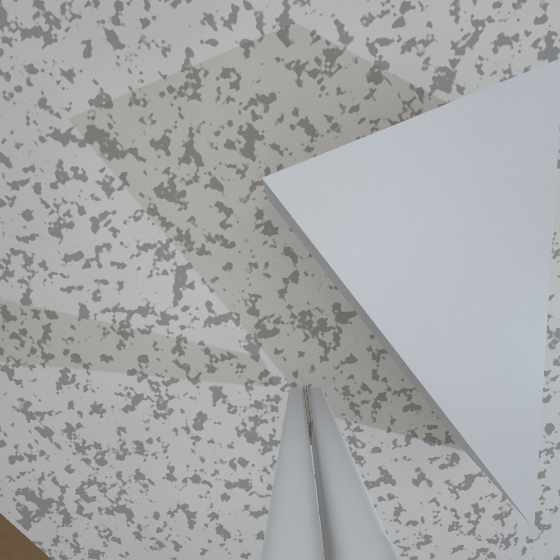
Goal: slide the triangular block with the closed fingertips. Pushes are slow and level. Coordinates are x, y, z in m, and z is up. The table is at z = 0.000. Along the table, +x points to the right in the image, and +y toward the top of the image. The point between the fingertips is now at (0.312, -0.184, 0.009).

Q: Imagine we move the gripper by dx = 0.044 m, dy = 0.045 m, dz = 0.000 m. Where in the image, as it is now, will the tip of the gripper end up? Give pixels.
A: (440, 268)

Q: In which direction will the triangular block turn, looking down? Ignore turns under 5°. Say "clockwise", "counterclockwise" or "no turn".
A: counterclockwise
